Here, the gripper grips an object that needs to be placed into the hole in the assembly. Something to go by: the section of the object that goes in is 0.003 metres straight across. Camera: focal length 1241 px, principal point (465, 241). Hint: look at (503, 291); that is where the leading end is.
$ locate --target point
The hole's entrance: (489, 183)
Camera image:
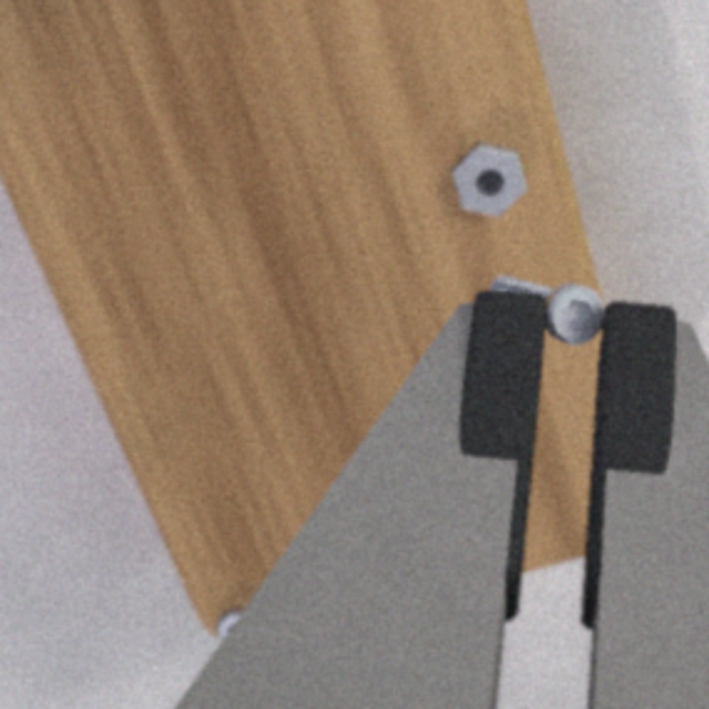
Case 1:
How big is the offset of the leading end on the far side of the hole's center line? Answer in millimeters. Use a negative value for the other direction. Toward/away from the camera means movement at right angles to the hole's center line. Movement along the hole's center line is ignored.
+0.4
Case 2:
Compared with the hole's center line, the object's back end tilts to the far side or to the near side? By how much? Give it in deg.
Near side, 16°
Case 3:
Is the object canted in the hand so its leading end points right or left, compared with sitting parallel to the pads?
Left
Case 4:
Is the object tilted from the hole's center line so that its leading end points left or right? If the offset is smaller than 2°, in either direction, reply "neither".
Left
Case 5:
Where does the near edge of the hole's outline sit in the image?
(486, 169)
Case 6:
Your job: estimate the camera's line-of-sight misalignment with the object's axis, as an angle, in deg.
18°
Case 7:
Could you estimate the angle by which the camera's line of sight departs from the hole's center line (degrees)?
20°
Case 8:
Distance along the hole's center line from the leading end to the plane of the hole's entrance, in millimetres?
28.0 mm
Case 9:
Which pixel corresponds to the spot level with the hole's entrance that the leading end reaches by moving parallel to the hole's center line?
(479, 188)
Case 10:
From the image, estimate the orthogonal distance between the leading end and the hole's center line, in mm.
1.3 mm
